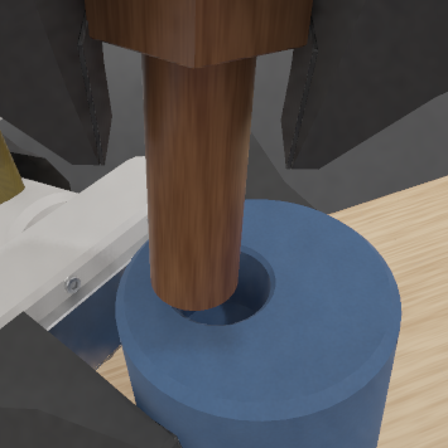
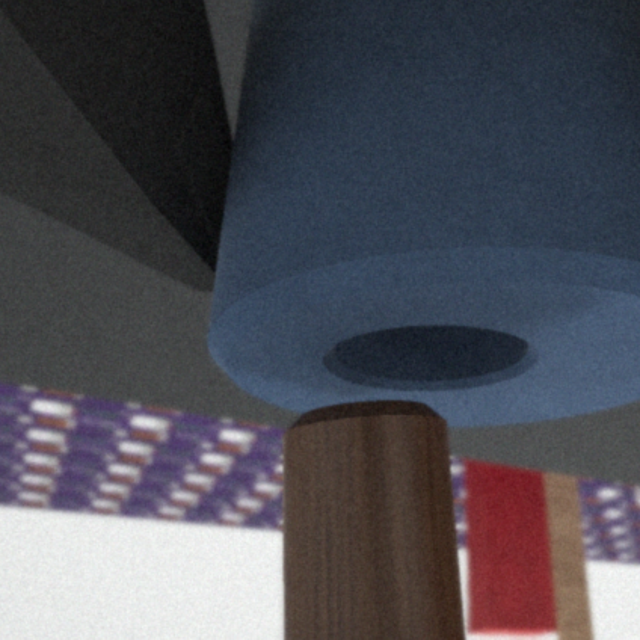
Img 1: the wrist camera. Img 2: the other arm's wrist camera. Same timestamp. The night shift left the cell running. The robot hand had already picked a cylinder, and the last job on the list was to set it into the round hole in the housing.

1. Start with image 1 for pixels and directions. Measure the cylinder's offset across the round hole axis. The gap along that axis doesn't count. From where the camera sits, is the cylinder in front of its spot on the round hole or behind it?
in front
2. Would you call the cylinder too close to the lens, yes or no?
Yes
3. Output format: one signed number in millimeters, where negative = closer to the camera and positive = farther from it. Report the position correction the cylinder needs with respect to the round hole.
5.4
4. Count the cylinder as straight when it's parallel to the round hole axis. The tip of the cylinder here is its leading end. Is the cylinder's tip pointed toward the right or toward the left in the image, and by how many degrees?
Toward the left, 5°
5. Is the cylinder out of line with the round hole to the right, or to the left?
left
